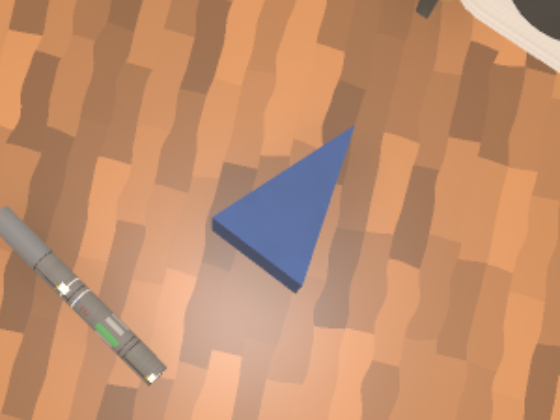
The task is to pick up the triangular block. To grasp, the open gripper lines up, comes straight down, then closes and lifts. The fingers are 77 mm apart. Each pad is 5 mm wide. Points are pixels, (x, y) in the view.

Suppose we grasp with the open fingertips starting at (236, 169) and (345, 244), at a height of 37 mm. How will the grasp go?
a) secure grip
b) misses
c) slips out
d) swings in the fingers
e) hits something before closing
a
